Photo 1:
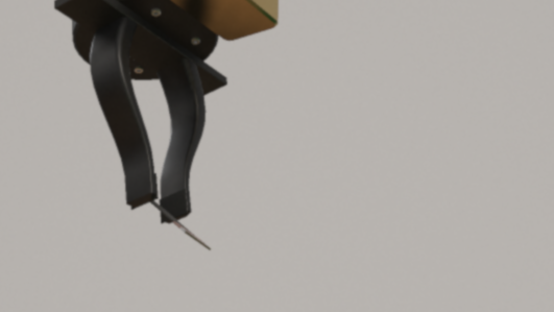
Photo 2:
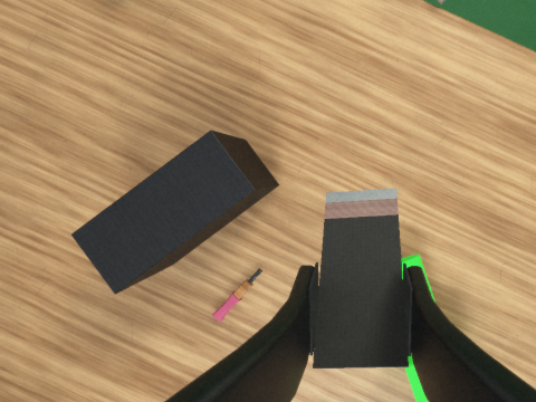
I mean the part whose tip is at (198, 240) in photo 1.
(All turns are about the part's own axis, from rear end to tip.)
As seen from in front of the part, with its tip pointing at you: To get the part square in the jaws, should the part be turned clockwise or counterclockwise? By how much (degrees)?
7° counterclockwise
